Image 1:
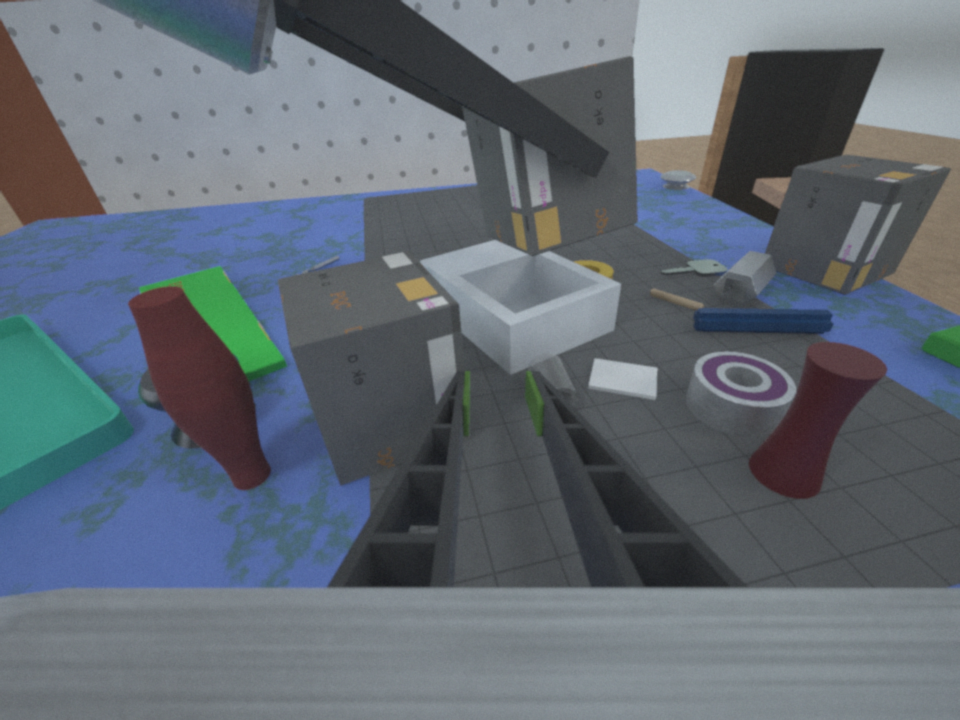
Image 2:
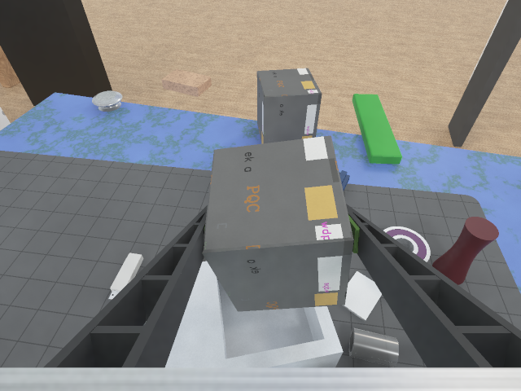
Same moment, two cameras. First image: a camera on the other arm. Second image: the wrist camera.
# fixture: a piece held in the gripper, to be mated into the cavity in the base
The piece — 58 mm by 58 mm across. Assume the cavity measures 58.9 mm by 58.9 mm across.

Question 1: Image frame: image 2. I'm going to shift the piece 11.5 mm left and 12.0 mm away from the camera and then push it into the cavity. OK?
Not yet. That move goes the wrong way. Swing the piece's top 8° right and 7° away from the camera, pivoting on its bottom. Turn it 11° counterclockwise, as seen from its top. Move the piece 11.5 mm left and 12.0 mm towards the camera. Then guide it straight in.
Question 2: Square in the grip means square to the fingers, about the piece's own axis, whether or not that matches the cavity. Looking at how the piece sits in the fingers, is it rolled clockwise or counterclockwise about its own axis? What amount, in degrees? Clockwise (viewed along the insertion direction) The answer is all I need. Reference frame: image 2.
0°
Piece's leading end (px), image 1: (556, 231)
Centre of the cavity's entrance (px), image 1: (526, 279)
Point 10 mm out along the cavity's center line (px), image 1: (526, 263)
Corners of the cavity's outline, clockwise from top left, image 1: (458, 275), (535, 252), (599, 282), (515, 313)
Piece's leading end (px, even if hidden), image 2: (287, 260)
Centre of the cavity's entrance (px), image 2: (265, 301)
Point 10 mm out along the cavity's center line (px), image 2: (266, 294)
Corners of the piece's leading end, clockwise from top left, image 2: (242, 225), (328, 217), (343, 304), (239, 310)
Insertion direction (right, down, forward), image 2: [0.00, 0.70, 0.71]
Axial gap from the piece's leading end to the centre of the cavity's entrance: 30.7 mm
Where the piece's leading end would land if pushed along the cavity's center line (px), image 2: (284, 286)
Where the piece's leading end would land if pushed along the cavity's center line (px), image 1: (553, 283)
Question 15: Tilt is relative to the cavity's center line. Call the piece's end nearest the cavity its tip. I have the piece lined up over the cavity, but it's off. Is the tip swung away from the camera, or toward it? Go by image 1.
Toward the camera.
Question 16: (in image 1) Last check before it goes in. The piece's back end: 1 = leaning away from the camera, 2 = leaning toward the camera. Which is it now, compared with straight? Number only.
1
